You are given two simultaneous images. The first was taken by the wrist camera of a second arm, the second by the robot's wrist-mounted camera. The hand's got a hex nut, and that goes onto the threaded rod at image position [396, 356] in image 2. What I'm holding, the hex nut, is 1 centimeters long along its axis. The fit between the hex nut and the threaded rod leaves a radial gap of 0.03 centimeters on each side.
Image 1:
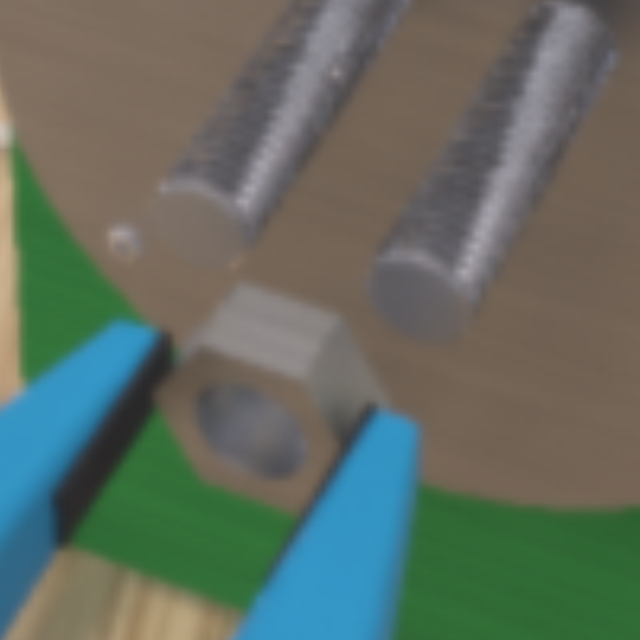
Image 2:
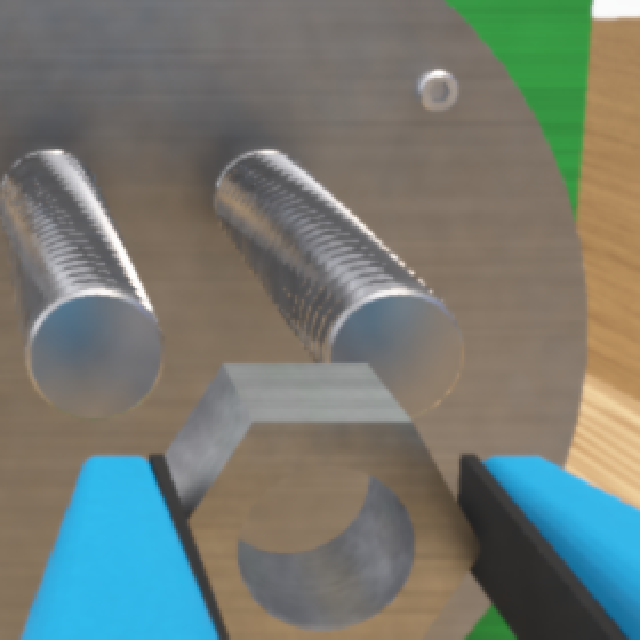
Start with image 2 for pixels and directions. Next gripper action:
Move the hex nut 0.0106 m right and 0.0068 m up in the image. Then push it straight on.
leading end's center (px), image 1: (290, 365)
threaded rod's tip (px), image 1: (416, 301)
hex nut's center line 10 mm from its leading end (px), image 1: (250, 429)
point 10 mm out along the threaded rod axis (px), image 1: (379, 364)
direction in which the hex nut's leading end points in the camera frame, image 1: [0.47, -0.48, 0.74]
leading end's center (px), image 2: (288, 478)
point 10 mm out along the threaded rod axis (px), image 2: (440, 409)
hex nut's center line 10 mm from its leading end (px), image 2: (325, 548)
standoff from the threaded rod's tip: 0.0077 m
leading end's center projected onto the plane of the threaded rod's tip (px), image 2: (265, 433)
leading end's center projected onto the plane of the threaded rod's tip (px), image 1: (320, 317)

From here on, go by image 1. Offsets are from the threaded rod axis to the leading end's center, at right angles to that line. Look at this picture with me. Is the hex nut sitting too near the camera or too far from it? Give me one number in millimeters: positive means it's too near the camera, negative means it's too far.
-10.1 mm

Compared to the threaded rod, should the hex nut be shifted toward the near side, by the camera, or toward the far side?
Toward the near side, 10.1 mm.
